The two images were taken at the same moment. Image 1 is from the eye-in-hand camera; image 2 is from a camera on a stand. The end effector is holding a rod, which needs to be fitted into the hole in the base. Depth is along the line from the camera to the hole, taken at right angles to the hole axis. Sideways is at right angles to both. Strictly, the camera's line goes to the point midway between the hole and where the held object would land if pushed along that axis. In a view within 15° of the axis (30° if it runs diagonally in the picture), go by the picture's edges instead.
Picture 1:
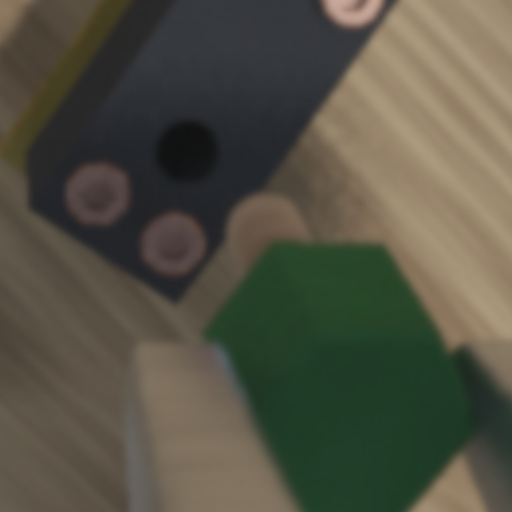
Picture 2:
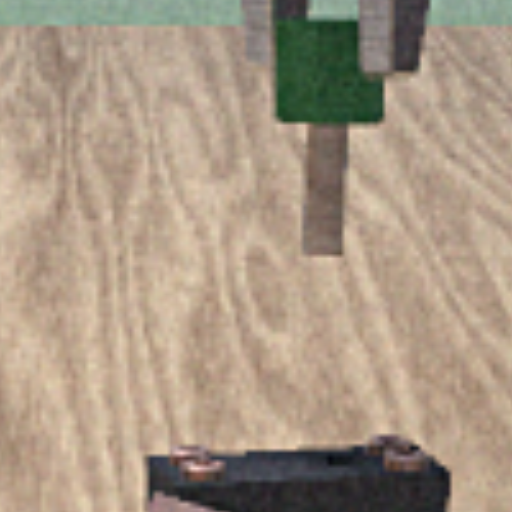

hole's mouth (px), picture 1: (187, 152)
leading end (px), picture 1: (263, 227)
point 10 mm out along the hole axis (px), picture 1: (199, 180)
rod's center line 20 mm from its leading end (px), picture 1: (317, 339)
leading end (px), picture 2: (322, 254)
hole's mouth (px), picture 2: (341, 461)
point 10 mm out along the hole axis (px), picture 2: (342, 394)
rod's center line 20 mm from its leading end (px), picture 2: (328, 113)
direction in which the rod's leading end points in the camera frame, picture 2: [-0.04, 0.96, 0.27]
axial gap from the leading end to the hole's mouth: 30.2 mm
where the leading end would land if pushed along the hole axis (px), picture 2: (318, 459)
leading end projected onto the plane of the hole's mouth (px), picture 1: (216, 134)

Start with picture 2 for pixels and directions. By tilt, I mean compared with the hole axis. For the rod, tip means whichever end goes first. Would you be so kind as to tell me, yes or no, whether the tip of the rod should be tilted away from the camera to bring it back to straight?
Yes

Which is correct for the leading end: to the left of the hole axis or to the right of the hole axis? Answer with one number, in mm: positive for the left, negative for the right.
3.4

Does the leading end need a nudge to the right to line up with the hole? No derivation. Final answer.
yes

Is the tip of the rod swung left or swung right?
It's swung left.

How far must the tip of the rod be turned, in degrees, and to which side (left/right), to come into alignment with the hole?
1.5 degrees, right

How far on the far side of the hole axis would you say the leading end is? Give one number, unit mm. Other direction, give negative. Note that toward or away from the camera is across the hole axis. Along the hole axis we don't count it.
0.5

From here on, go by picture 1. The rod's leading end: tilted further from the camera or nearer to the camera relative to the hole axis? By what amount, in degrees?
6.3° nearer

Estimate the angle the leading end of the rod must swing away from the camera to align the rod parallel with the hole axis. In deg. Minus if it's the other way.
6.3

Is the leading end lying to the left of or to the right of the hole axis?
right

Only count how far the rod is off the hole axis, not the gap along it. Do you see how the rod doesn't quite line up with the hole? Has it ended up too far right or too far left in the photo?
It's ended up too far right.
